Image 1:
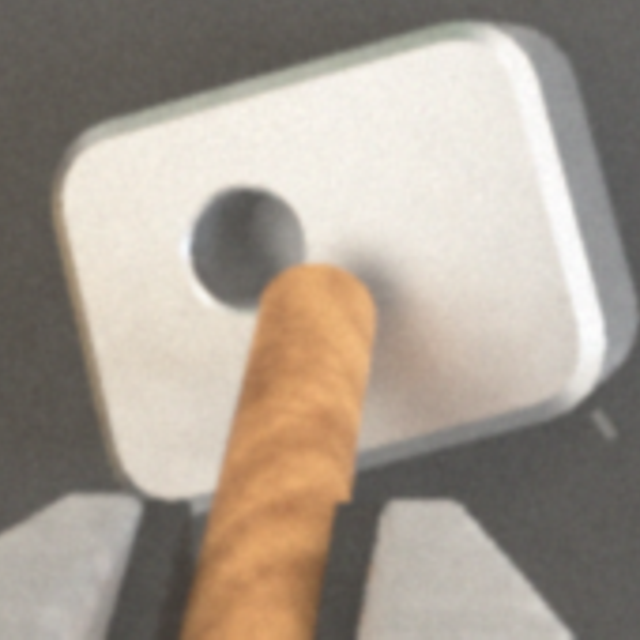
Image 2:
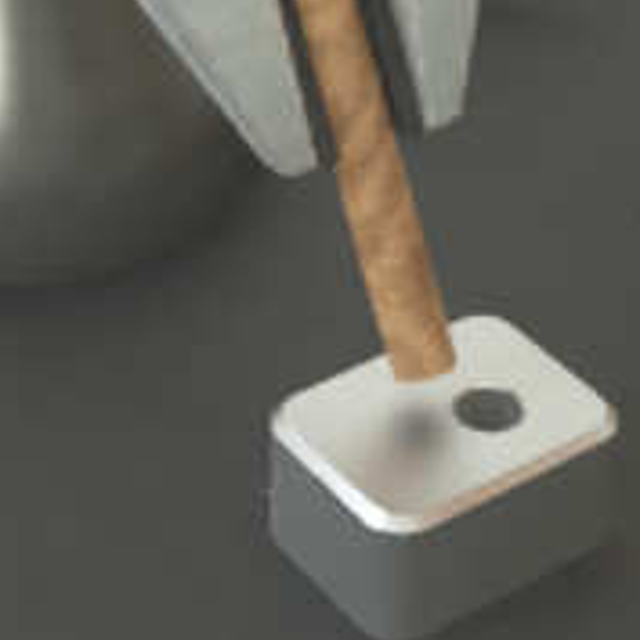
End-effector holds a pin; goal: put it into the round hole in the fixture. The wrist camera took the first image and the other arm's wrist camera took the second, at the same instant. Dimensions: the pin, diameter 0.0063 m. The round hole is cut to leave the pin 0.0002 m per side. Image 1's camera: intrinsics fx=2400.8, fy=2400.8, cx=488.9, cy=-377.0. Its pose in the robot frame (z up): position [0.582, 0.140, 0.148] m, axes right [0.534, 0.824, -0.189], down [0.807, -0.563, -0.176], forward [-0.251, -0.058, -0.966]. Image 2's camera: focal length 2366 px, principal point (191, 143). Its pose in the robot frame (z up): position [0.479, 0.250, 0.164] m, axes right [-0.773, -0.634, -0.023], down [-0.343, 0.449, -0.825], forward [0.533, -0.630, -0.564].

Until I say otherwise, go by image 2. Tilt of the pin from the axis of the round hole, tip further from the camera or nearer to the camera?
nearer

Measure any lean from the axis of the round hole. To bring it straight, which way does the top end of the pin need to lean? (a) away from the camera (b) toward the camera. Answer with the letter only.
b

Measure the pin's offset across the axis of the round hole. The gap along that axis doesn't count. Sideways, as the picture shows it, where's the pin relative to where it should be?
Too far left

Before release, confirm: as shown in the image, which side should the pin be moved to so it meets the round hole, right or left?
Right

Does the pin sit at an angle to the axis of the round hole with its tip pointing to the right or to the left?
right

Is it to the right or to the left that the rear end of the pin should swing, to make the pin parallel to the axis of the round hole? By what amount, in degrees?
17 deg right

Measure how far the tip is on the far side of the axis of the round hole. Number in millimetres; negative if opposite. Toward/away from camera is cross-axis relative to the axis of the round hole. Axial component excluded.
1

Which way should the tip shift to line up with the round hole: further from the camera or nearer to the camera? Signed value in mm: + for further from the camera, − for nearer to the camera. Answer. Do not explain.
-1
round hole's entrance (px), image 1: (243, 249)
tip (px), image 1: (317, 316)
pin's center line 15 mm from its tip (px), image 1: (286, 477)
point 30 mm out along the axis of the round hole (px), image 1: (46, 301)
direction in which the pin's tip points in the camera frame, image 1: [0.03, -0.23, 0.97]
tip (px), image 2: (425, 368)
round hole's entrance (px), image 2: (488, 407)
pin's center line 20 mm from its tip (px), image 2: (370, 174)
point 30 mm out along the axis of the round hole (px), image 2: (504, 149)
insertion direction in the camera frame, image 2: [0.02, 0.83, 0.56]
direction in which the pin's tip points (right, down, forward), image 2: [0.28, 0.93, 0.23]
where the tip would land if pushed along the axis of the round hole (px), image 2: (424, 399)
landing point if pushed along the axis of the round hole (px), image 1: (335, 309)

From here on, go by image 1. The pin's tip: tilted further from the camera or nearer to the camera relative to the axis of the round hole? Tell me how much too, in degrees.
1 deg further
